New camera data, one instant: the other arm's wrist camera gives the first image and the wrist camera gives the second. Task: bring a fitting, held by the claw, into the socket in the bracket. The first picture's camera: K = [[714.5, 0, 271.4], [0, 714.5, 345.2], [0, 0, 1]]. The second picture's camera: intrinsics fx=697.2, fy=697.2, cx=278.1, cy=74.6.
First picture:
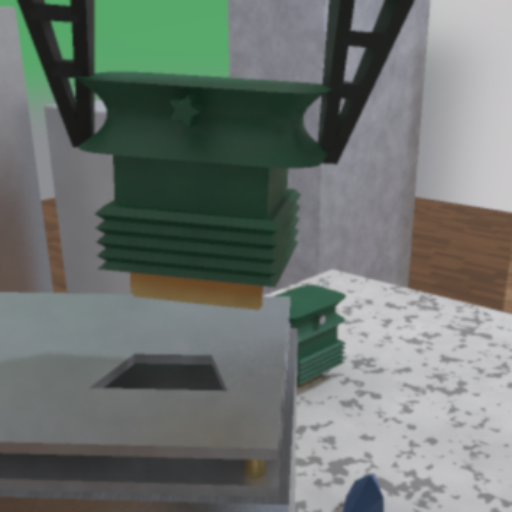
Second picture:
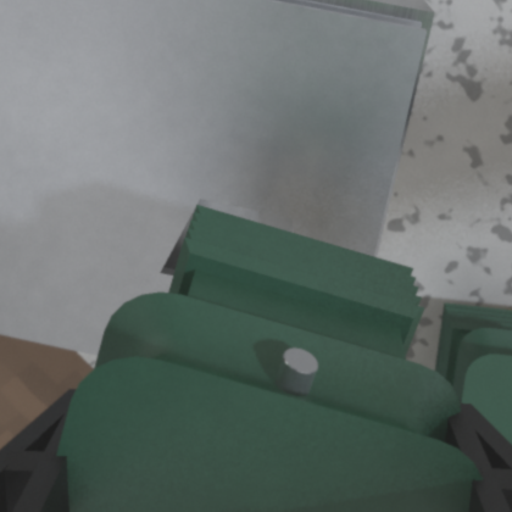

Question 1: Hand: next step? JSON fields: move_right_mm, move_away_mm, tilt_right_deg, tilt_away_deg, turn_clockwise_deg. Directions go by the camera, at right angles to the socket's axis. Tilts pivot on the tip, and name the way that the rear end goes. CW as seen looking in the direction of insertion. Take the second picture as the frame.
{"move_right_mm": -11.2, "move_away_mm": 3.7, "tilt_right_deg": -3, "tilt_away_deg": 0, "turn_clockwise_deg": -7}
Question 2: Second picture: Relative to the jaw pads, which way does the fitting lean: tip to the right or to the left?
Right
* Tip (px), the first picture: [205, 291]
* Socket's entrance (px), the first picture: [165, 371]
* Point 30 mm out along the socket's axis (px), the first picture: [158, 266]
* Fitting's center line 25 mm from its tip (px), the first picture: [206, 197]
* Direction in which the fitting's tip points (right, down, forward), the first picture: [-0.05, 0.91, 0.41]
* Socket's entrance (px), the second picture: [238, 248]
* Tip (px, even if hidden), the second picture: [277, 296]
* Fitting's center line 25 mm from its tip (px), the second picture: [271, 374]
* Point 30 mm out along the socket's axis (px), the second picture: [216, 319]
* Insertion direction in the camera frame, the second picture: [0.09, -0.23, 0.97]
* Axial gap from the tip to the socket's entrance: 22.2 mm
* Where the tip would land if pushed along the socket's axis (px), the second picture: [286, 246]
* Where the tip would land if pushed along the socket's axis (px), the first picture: [208, 366]
